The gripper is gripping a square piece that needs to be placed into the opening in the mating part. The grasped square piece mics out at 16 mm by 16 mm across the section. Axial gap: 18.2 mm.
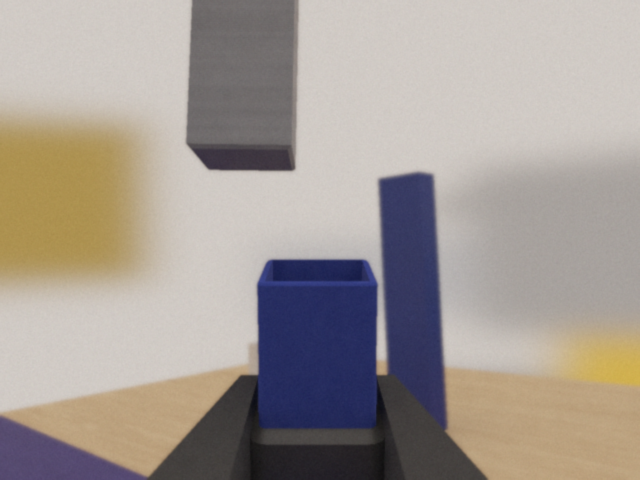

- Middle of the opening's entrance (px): [317, 269]
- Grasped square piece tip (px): [245, 160]
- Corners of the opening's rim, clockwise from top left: [272, 260], [362, 260], [370, 281], [264, 281]
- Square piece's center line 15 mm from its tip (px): [247, 73]
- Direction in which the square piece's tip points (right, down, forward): [-0.01, 0.99, -0.12]
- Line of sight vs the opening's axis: 77°
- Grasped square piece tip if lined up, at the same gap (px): [317, 161]
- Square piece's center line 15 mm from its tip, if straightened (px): [243, 66]
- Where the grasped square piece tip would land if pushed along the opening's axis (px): [247, 269]
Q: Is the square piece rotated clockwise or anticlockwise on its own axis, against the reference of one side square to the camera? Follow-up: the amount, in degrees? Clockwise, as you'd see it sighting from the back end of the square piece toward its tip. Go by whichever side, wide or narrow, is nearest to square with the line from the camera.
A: 8° clockwise
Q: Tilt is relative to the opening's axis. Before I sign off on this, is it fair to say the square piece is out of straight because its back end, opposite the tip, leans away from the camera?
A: Yes
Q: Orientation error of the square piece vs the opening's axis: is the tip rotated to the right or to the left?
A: Left
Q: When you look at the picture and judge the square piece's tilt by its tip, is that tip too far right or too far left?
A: The tip is too far left.
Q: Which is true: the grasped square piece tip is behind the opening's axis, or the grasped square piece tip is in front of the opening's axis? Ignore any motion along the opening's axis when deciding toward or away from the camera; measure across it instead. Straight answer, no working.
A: Behind
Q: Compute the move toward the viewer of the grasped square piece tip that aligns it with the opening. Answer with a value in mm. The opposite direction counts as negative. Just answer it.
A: 1.1
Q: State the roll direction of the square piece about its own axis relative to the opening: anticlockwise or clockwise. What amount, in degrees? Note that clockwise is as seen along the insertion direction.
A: 0°
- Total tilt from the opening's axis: 16°
